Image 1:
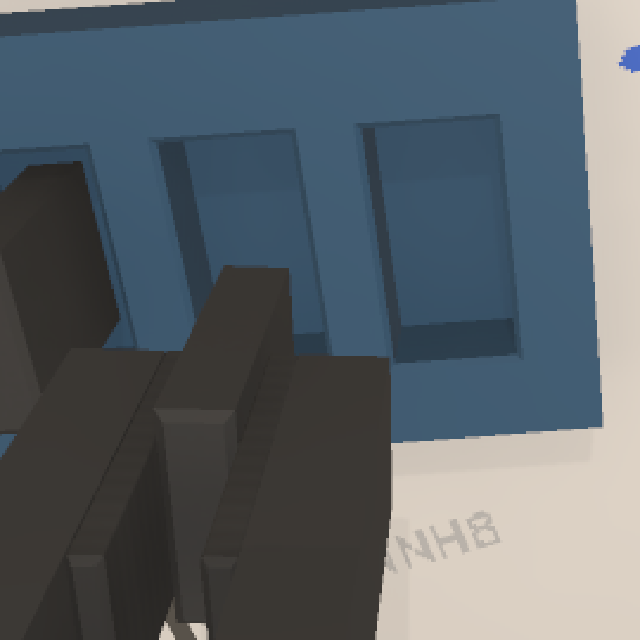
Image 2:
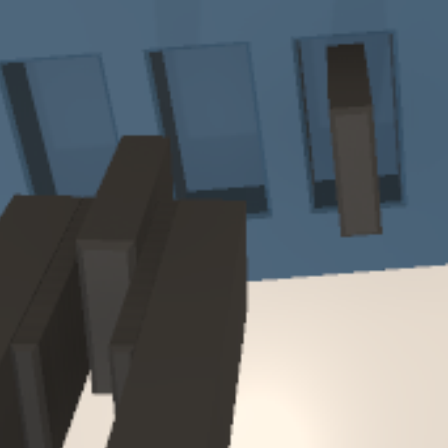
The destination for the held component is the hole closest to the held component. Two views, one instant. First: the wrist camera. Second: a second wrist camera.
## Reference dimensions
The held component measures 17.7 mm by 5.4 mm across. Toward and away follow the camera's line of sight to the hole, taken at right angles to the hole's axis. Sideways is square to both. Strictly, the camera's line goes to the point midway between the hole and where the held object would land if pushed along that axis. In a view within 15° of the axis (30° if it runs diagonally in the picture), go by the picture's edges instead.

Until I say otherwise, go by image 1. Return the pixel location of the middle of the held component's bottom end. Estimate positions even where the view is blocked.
(264, 359)
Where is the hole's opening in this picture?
(246, 263)
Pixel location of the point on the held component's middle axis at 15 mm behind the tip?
(233, 441)
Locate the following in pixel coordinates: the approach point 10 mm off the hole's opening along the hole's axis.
(228, 302)
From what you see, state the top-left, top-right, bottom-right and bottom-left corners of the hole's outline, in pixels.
(155, 145), (289, 135), (329, 371), (206, 380)
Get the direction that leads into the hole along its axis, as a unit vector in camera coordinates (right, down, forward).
[-0.05, -0.48, 0.87]
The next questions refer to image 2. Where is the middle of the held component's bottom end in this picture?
(151, 202)
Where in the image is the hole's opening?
(211, 137)
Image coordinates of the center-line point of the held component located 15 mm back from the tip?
(131, 262)
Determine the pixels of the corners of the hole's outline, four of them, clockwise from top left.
(148, 53), (245, 45), (268, 214), (179, 221)
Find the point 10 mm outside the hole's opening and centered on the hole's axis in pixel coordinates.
(204, 166)
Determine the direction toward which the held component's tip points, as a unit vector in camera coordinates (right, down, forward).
[-0.07, -0.49, 0.87]
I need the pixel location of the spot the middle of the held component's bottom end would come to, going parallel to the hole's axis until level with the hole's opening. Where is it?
(173, 134)
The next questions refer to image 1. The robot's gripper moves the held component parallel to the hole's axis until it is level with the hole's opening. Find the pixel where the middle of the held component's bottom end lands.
(298, 267)
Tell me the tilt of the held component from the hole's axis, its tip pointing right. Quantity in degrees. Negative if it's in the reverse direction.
0.0
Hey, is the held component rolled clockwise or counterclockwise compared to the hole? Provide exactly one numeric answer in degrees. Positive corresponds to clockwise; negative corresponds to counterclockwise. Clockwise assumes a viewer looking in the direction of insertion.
6.7
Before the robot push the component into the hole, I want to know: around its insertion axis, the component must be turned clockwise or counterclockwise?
Counterclockwise
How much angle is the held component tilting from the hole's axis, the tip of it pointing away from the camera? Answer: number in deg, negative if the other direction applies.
0.0
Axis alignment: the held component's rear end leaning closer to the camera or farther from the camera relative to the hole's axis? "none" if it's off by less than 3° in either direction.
none
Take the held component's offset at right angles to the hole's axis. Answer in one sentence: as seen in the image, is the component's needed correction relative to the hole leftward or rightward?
Its needed correction is leftward.
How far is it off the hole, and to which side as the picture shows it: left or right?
4.8 mm to the right
